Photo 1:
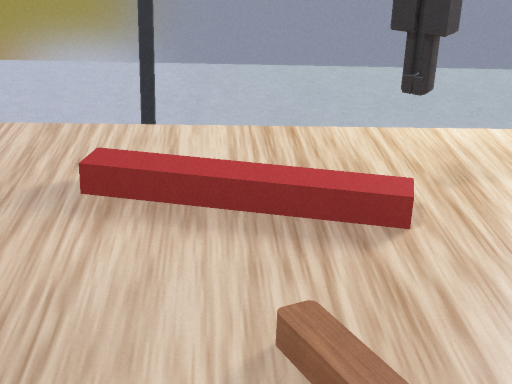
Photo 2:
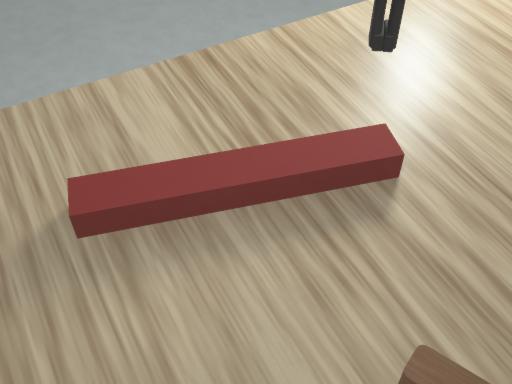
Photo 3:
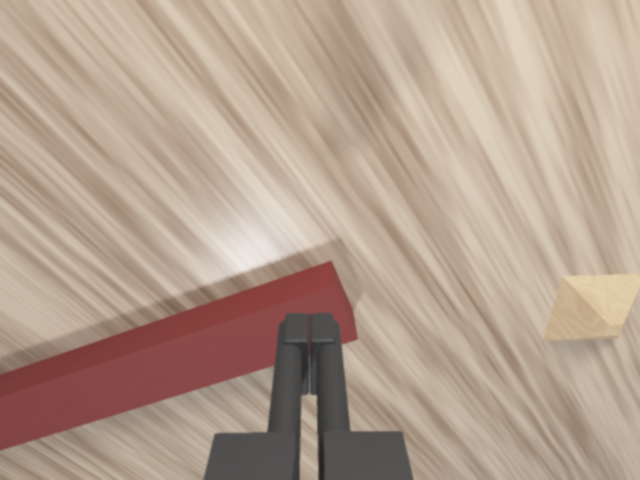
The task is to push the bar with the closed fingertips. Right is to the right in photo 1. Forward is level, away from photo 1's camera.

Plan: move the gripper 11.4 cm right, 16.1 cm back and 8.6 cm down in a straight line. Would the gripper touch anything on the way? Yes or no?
Yes
